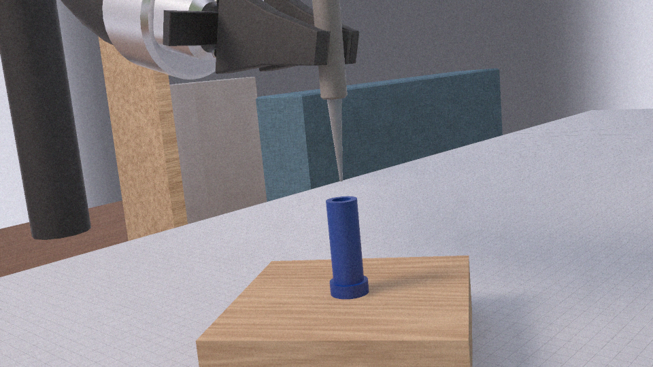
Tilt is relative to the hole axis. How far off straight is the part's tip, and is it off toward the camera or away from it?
3°, away from the camera
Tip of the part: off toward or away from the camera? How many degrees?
Away, 3°
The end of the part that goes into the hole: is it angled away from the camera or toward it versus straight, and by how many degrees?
Away from the camera, 3°
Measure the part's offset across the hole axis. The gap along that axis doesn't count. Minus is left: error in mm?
1 mm
